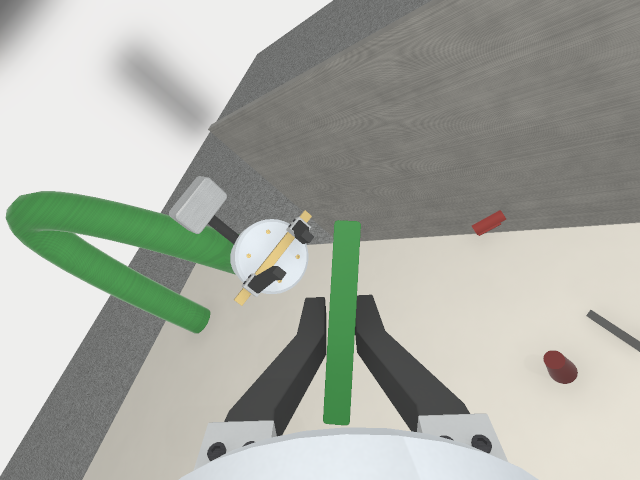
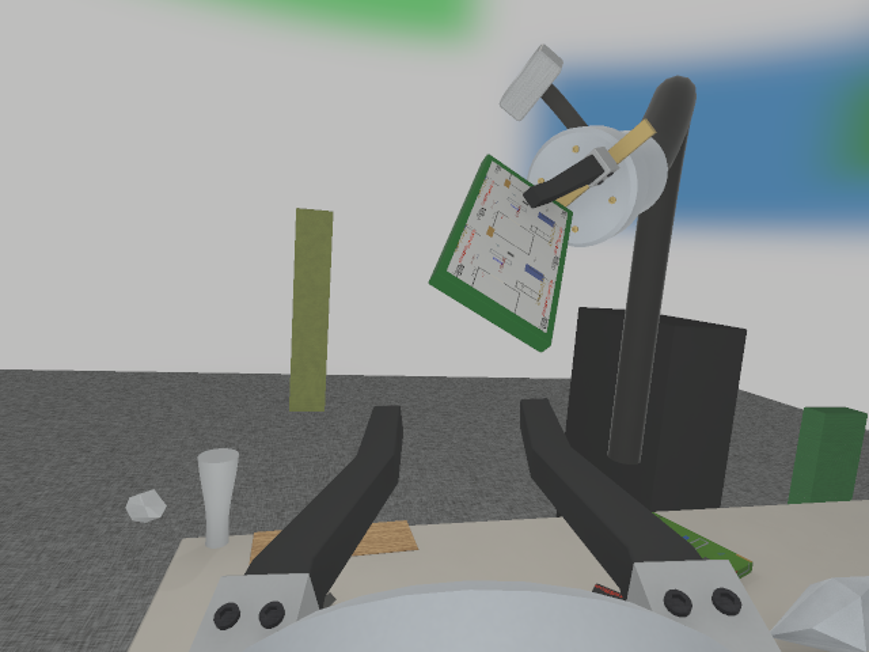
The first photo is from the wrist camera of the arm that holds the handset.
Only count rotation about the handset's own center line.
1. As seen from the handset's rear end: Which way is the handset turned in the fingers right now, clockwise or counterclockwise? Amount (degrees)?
Clockwise, 6.4°

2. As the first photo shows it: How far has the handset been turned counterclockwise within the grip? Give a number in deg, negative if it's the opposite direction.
-6.4

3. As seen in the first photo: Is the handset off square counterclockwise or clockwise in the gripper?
Clockwise

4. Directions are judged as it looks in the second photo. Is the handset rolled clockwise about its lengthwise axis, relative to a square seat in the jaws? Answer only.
No
